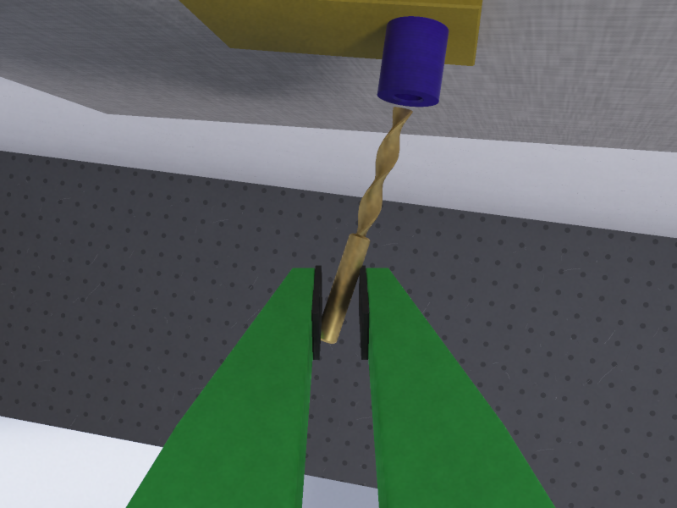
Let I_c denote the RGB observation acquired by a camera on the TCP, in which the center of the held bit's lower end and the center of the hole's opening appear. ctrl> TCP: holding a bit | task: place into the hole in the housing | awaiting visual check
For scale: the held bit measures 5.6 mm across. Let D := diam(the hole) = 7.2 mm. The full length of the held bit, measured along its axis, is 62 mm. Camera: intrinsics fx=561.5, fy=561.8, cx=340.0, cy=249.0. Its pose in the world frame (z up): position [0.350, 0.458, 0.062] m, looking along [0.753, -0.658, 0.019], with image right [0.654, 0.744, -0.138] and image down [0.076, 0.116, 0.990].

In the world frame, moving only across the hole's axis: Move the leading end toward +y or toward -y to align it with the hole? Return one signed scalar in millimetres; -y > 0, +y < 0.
-0.1

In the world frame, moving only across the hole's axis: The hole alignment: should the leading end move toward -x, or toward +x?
+x

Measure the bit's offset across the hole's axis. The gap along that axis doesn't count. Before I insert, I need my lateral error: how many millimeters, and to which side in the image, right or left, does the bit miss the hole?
0.8 mm, left

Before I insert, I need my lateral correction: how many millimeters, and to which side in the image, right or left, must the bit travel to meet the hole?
0.8 mm, right

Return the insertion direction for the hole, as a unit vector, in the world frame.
[0.00, 0.00, -1.00]

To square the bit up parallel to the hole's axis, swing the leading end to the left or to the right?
left

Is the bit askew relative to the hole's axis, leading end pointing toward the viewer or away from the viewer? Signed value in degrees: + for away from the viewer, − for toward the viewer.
3.7

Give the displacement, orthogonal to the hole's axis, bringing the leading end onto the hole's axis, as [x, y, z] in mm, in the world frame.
[1.3, 0.1, 0.0]
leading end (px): x=403, y=109
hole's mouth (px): x=407, y=98
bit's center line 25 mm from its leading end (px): x=371, y=202
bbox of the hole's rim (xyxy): [393, 94, 421, 102]
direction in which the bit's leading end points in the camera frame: [0.32, -0.95, 0.03]
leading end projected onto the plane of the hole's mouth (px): x=404, y=97
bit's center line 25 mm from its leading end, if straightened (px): x=389, y=206
